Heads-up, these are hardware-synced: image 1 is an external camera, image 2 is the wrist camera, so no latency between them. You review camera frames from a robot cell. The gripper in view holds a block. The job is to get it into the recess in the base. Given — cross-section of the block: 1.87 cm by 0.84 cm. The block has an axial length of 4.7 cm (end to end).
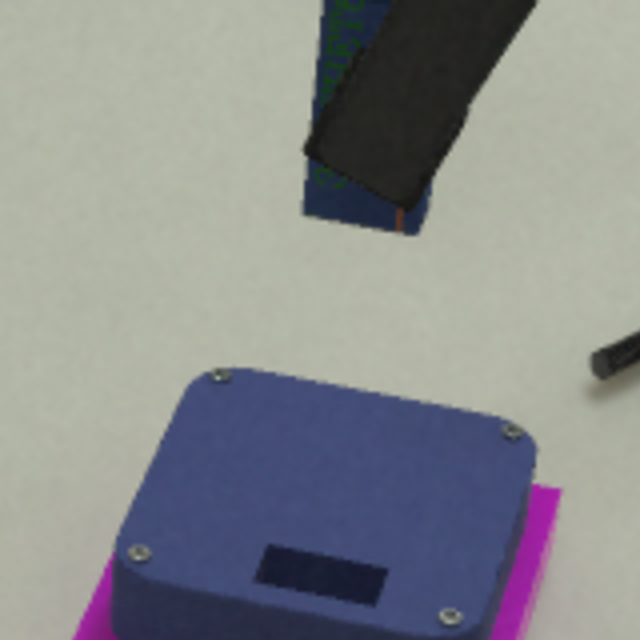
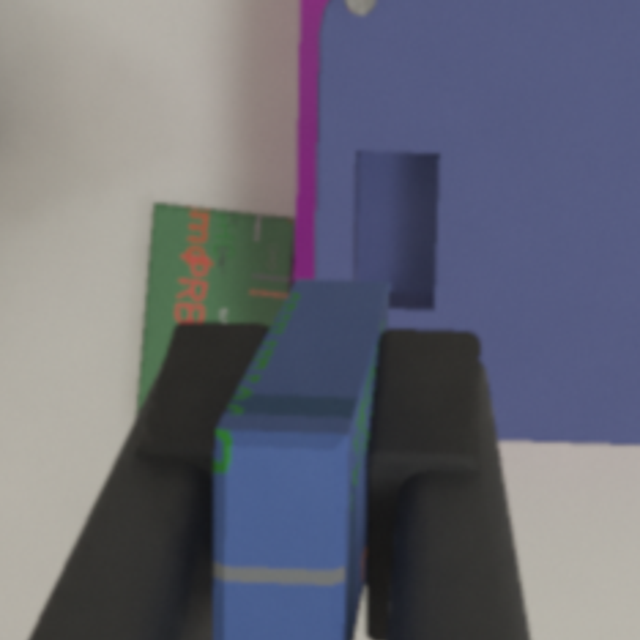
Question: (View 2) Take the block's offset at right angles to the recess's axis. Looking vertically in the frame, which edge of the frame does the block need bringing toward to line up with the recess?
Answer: The top edge
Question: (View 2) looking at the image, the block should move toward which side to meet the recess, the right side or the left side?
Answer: the right side
